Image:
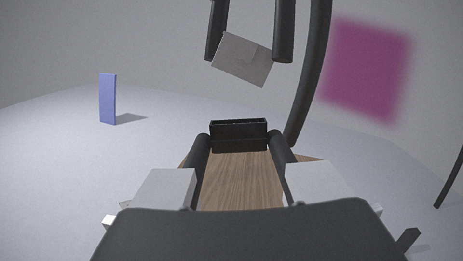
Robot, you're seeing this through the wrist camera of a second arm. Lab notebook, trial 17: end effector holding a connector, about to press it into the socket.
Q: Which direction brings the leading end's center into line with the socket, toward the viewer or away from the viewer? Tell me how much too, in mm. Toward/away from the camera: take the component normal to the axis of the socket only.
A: Hard to tell from this view: probably between 2.0 mm toward and 9.0 mm away. A closer look or another angle would help.
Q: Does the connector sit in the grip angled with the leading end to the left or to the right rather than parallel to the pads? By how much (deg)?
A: Left, 20°
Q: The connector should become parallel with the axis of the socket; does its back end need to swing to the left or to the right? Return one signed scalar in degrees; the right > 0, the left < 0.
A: -26
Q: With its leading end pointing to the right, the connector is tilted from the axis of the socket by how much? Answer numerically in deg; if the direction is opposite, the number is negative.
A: -26
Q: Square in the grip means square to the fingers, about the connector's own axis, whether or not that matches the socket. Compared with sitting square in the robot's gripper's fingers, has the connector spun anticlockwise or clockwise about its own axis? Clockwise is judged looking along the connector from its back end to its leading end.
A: Anticlockwise
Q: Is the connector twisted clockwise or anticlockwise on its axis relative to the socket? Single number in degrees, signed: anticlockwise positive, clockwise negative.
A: -11
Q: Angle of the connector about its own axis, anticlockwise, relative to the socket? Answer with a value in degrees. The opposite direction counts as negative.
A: -11
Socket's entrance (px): (238, 121)
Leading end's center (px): (236, 76)
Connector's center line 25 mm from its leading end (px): (250, 43)
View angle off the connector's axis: 86°
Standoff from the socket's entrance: 33.6 mm
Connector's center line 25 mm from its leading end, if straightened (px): (234, 40)
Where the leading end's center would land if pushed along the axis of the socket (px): (238, 122)
